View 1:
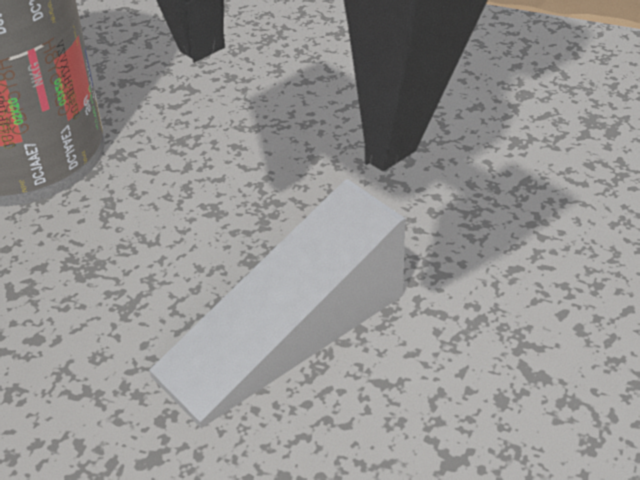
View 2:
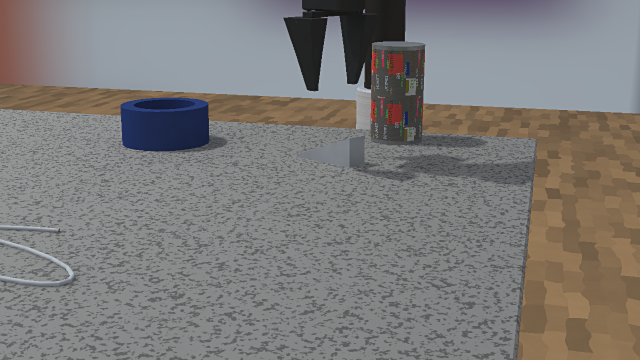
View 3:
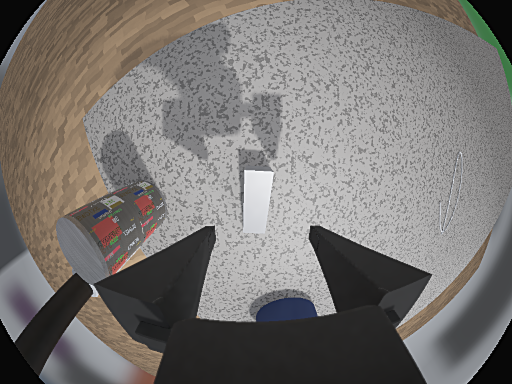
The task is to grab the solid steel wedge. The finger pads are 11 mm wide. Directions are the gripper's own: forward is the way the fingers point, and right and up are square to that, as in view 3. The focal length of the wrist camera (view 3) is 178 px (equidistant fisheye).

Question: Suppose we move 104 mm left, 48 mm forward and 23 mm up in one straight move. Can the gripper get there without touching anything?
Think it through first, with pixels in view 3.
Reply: Path of the gripper's tip: (263, 233) to (154, 184)
Height above the table: 85 mm to 37 mm
After 67 mm, a finger hits the can at (93, 249).
Answer: No

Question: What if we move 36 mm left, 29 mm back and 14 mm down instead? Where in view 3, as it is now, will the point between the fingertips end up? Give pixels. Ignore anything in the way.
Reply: (203, 275)

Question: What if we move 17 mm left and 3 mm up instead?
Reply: (238, 229)

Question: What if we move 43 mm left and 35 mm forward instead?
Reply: (211, 212)

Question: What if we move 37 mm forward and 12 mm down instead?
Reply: (260, 225)
